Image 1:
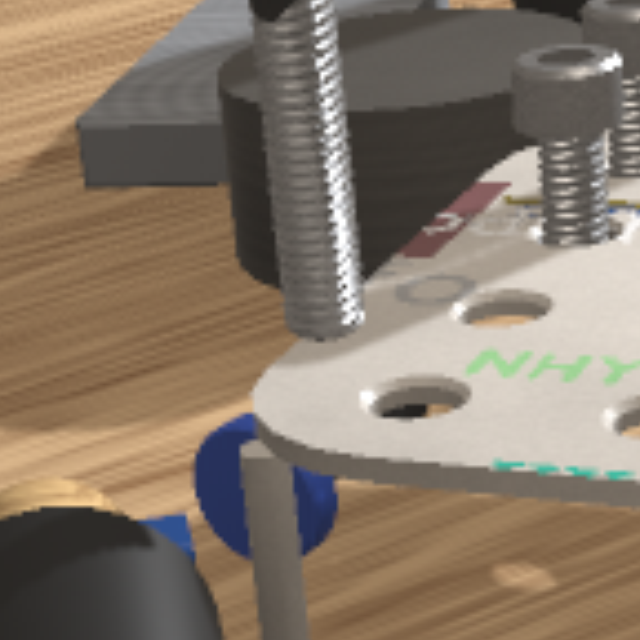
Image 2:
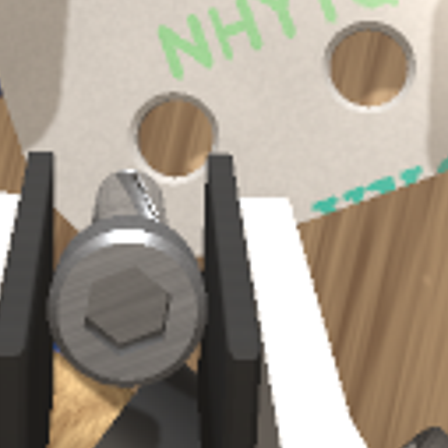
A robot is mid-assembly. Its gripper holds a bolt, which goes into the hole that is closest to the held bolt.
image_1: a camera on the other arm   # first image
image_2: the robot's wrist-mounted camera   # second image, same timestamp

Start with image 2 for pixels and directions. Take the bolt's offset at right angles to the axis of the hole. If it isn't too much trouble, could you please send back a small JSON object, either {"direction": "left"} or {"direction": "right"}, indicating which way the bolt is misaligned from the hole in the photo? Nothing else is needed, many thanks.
{"direction": "left"}
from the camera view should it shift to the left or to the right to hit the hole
to the right
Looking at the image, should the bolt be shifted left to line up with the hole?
No
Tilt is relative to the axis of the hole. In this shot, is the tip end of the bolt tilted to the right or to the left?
It's tilted to the left.
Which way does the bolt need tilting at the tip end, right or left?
Right
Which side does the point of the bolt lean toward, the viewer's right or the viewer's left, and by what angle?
The viewer's left, 9°
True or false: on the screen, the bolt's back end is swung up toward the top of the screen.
False
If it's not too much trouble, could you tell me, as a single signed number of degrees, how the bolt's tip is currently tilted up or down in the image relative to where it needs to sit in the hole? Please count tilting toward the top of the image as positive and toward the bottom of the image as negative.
+9°
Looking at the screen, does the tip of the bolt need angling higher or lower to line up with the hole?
Lower
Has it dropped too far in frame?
Yes
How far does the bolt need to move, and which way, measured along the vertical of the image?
8 mm toward the top
